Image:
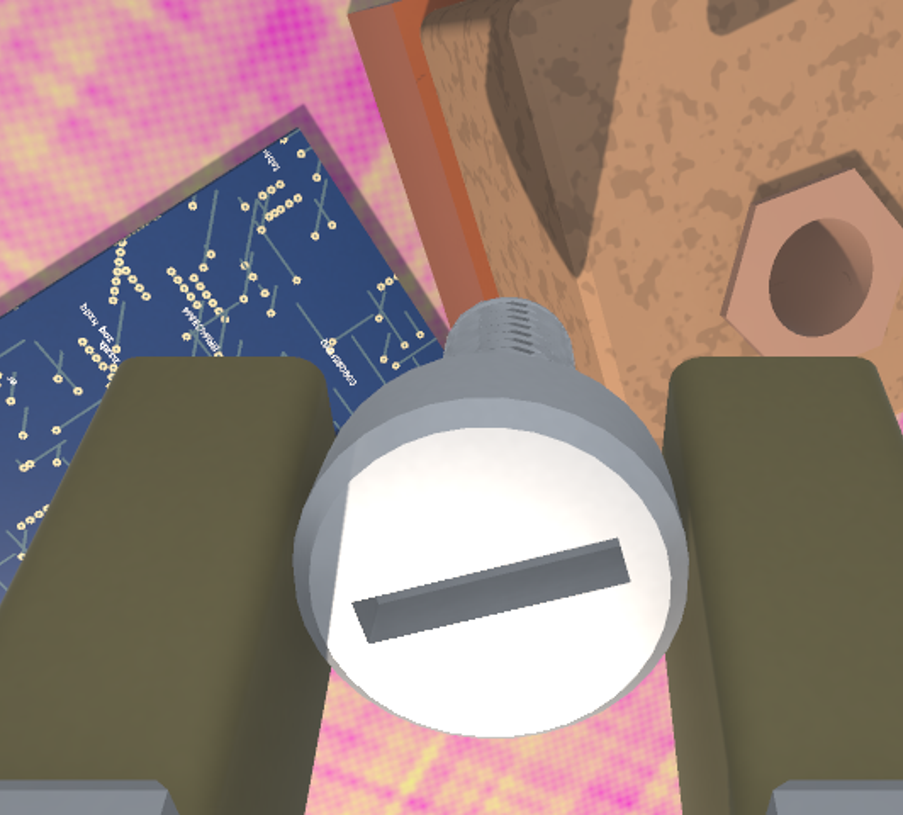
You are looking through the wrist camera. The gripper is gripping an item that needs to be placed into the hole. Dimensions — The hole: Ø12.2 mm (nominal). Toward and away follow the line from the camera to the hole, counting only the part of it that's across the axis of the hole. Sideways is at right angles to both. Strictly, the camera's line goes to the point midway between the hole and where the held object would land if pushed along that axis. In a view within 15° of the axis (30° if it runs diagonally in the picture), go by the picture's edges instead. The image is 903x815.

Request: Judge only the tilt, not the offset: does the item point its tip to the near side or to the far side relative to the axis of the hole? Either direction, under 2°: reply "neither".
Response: Far side
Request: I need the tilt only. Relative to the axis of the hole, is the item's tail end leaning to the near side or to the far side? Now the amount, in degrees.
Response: Near side, 15°
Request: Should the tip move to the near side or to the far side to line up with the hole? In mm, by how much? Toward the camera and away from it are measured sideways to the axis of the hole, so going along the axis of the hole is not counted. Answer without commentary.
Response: Far side, 27.6 mm
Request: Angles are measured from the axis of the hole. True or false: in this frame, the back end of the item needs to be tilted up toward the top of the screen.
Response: True
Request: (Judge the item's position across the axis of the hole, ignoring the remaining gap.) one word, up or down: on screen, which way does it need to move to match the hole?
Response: up
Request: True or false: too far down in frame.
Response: True
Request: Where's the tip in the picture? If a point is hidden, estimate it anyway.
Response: (509, 356)
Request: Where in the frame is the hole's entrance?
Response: (821, 278)
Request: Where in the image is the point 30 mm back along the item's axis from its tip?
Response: (496, 516)
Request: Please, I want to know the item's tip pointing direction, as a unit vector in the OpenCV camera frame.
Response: [0.00, -0.39, 0.92]
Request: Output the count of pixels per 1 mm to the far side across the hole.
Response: 8.2
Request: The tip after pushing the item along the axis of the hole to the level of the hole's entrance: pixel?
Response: (503, 351)
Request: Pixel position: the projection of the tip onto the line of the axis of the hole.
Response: (833, 282)
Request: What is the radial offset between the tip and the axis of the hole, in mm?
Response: 34.1 mm
